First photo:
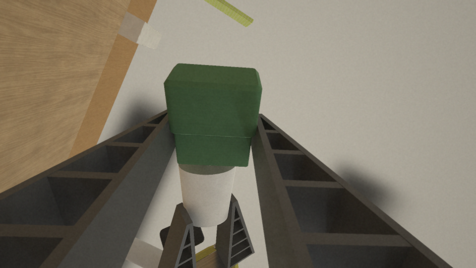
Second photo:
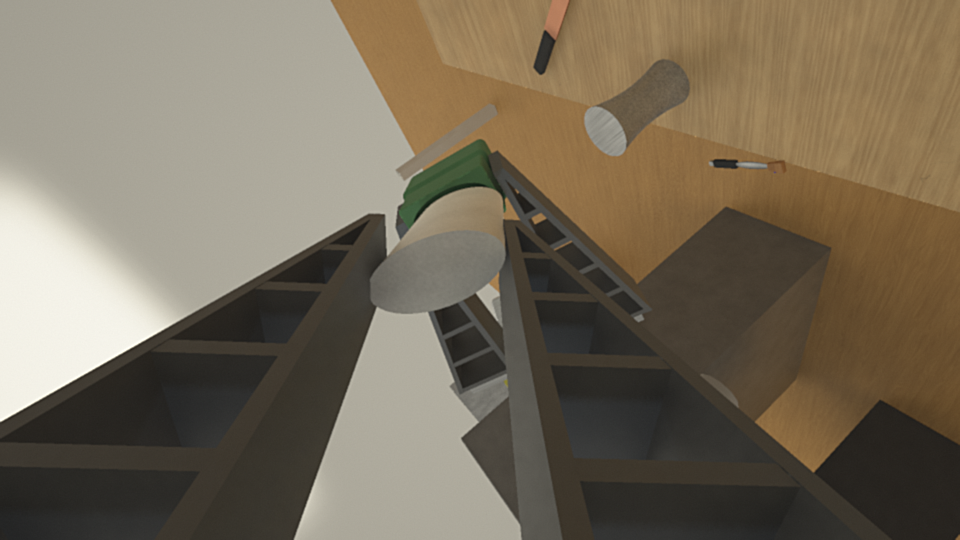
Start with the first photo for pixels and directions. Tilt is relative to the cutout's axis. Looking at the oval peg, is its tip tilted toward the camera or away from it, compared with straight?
toward
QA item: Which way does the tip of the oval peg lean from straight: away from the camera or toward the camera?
The tip leans 8° toward the camera.
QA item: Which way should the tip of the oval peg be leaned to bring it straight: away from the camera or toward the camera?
The tip should be leaned 8° away from the camera.
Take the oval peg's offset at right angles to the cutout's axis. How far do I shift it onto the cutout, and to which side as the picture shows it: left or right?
3.2 mm to the right
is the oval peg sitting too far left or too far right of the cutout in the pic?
too far left
